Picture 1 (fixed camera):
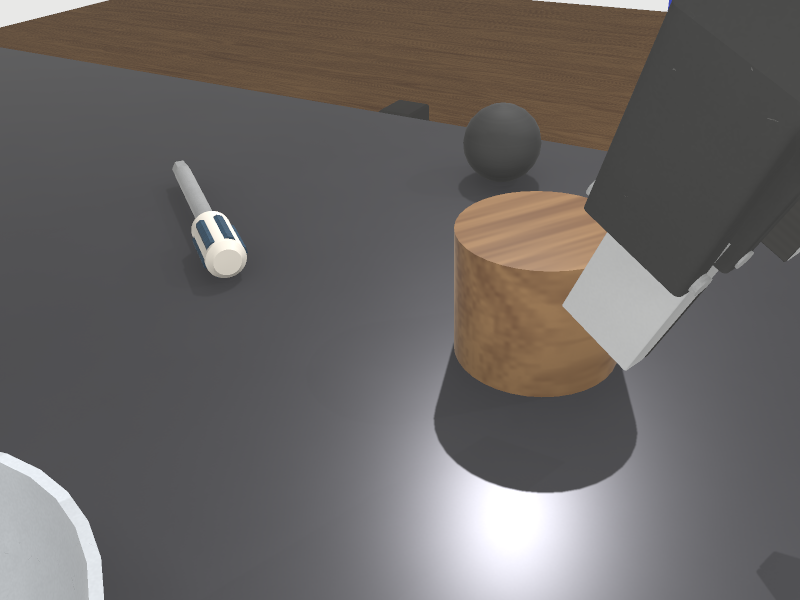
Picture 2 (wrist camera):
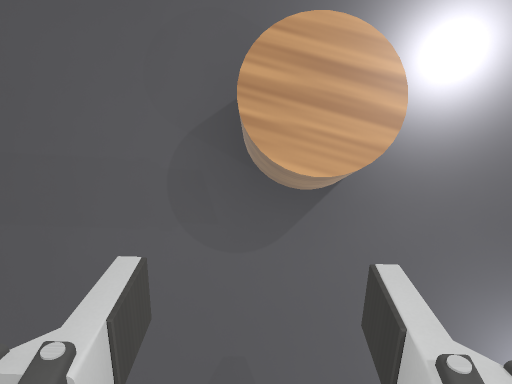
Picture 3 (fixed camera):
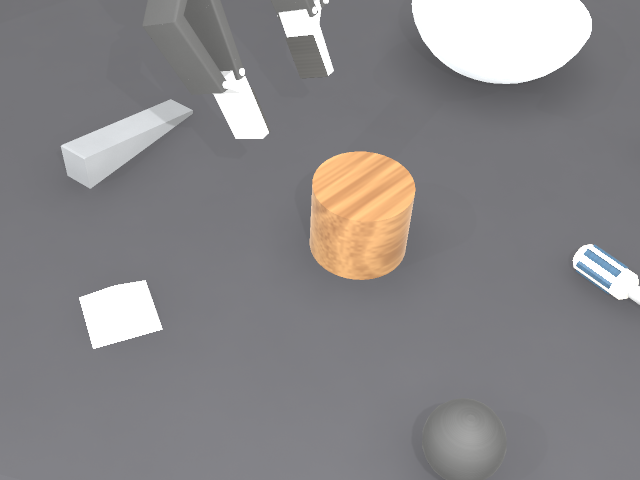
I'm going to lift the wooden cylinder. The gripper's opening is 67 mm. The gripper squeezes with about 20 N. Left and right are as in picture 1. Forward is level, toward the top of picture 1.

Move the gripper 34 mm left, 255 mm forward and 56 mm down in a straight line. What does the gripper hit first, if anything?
The wooden cylinder
